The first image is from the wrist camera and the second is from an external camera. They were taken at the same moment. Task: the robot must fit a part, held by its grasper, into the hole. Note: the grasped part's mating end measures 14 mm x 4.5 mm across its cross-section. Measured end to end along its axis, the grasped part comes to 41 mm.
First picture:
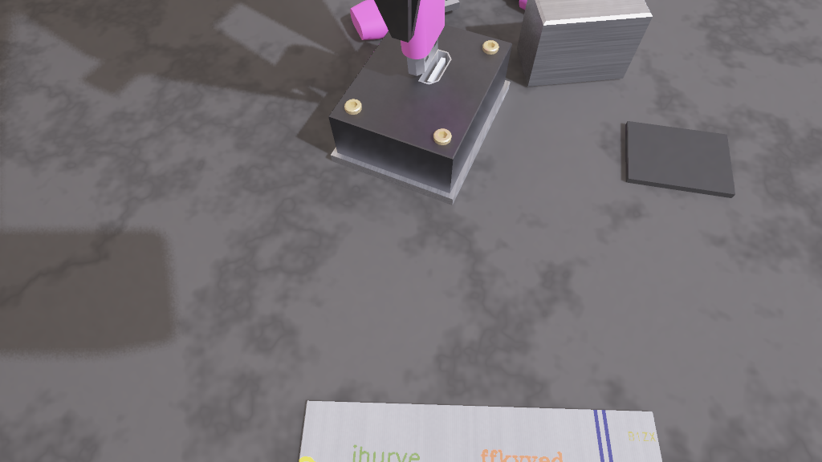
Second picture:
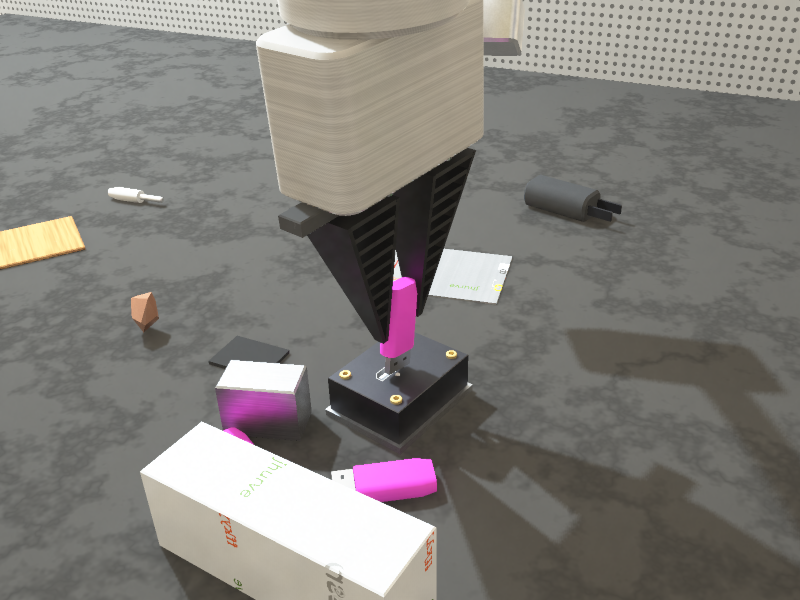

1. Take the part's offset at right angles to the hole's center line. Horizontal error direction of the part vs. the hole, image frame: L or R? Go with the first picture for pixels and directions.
L

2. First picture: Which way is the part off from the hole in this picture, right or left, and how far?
Left, 3.7 mm

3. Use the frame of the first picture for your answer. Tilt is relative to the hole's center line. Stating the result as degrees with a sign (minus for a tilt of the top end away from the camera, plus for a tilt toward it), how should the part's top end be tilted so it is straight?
-7°

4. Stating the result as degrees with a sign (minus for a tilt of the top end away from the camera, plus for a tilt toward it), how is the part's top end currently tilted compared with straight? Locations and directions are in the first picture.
+7°

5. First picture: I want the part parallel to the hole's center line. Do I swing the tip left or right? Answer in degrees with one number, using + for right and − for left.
-3

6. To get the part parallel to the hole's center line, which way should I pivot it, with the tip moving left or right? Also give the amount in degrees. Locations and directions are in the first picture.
Left, 3°
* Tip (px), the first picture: [424, 59]
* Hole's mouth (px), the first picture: [436, 67]
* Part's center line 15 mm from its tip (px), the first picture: [422, 21]
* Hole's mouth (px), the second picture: [388, 370]
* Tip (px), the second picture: [395, 367]
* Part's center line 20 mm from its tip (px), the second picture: [398, 327]
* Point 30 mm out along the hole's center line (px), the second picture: [386, 313]
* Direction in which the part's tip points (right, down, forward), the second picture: [-0.05, 0.90, 0.44]
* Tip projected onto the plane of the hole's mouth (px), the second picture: [396, 372]
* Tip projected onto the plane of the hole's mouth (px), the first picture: [424, 65]
